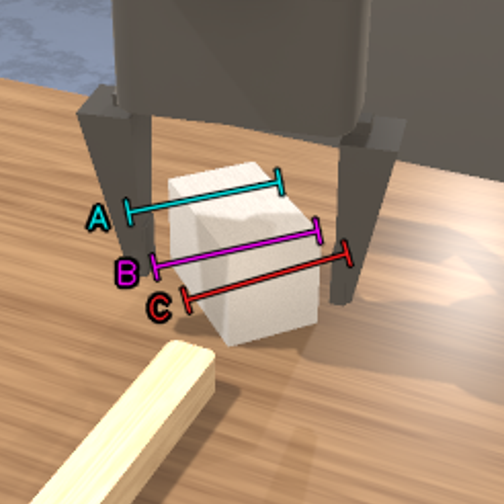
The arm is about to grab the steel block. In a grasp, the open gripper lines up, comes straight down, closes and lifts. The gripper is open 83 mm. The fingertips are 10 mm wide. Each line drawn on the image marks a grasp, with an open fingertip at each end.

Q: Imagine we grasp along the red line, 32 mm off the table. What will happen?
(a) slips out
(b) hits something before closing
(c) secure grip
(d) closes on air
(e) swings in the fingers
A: e
